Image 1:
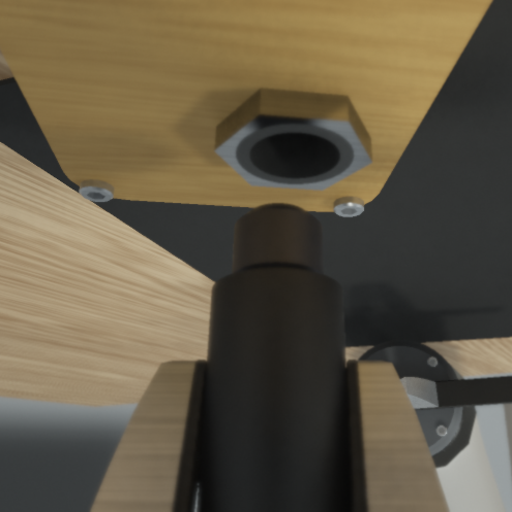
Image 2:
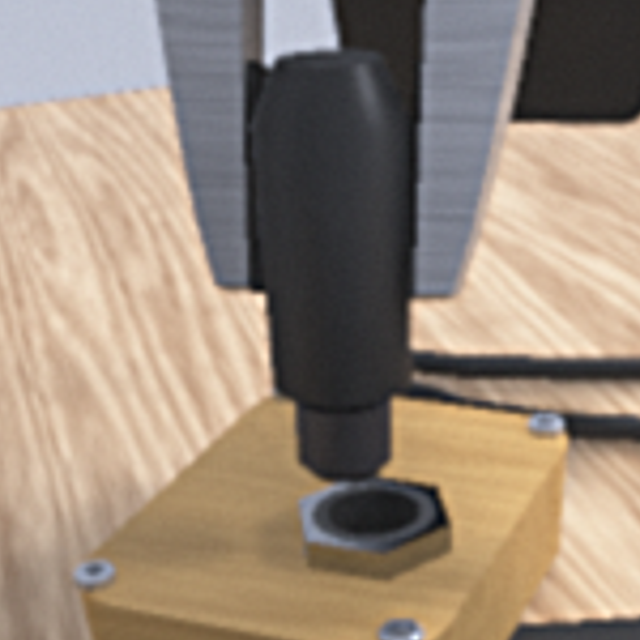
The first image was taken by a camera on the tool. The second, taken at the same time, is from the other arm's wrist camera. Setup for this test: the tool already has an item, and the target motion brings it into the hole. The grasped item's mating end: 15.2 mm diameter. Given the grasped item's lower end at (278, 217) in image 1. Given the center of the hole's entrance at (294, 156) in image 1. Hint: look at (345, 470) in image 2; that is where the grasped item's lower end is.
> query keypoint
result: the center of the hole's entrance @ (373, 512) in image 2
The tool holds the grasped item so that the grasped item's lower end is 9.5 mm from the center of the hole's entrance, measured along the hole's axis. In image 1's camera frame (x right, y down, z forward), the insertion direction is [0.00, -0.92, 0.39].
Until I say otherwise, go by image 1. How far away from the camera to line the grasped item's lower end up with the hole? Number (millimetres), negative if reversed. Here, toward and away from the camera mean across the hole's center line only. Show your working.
Image 1: tip at (278, 217), hole at (294, 156)
Image 2: tip at (345, 470), hole at (373, 512)
Let g be the gap along the axis, d the offset away from image 1's camera, and s the offset to the right in image 1
s ≈ -2.7 mm
In image 1 it looks 10.6 mm out along the axis: 0.86 g + 0.51 d + 0.01 s = 10.6
In image 2 it looks 6.6 mm out along the axis: 0.88 g - 0.44 d - 0.15 s = 6.6
Solving: g = 9.5 mm, d = 4.9 mm
Answer: -4.9

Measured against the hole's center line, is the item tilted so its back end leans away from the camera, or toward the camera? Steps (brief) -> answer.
If it were straight, the item would be seen about 66° from end-on
It's seen about 62° from end-on
Its back end leans 66 - 62 = 4° toward the camera, so its tip points away from the camera
Answer: Toward

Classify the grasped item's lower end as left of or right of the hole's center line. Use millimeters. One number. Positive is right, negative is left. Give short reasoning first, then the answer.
Tip at (278, 217), hole at (294, 156)
Gap along the axis ≈ 9.5 mm
Pushed straight in, it lands at (279, 170)
Its miss has a component of 15.0 px left
Scale that way ≈ 5.61 px/mm
Offset = 15.0 / 5.61 = 2.7 mm
Answer: -2.7
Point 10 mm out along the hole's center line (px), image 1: (294, 208)
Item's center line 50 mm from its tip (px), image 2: (330, 99)
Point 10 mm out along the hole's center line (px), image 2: (370, 454)
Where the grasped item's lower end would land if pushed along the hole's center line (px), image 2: (349, 524)

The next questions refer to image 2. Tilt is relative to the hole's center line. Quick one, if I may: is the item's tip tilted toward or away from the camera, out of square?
Toward

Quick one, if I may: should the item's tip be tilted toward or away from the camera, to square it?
Away
